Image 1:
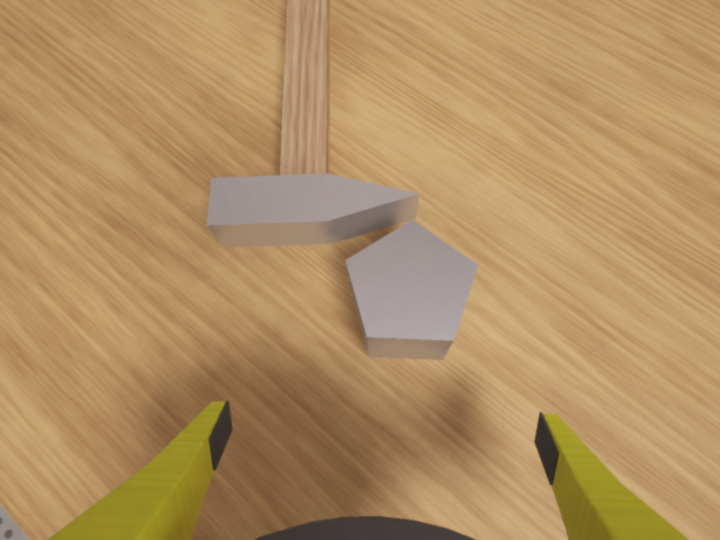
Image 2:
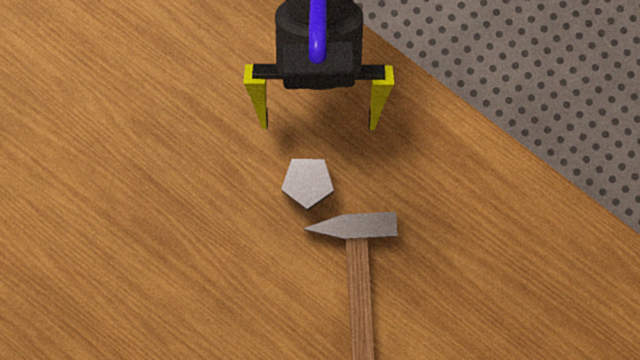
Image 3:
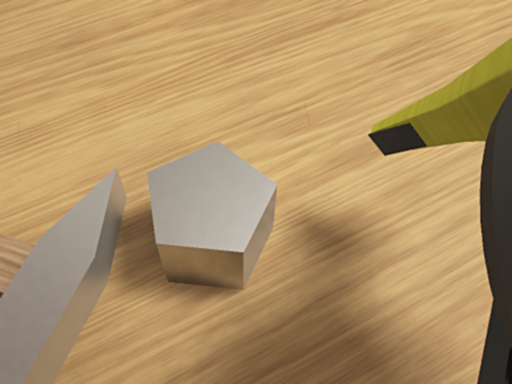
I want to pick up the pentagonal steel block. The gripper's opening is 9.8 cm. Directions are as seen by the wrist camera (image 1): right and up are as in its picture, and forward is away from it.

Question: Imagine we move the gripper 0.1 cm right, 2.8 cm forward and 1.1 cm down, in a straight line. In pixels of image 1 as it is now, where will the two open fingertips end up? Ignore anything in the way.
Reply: (252, 423) and (513, 433)

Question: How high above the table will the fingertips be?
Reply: 1.8 cm

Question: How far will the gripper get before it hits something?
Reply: All the way

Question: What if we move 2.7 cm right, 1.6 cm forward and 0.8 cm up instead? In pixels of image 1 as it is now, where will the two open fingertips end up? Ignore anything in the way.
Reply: (318, 379) and (598, 389)

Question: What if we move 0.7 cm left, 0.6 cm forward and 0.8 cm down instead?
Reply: (215, 434) and (509, 446)

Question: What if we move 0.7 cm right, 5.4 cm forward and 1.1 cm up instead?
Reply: (278, 354) and (507, 362)

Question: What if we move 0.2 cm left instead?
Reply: (223, 415) and (528, 427)

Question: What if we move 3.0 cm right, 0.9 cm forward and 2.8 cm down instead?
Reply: (325, 490) and (618, 503)

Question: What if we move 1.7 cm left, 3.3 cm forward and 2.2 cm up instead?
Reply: (207, 335) and (460, 343)

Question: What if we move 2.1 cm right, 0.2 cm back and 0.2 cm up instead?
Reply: (295, 410) and (607, 422)

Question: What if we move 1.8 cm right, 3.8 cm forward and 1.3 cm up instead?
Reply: (299, 355) and (548, 363)
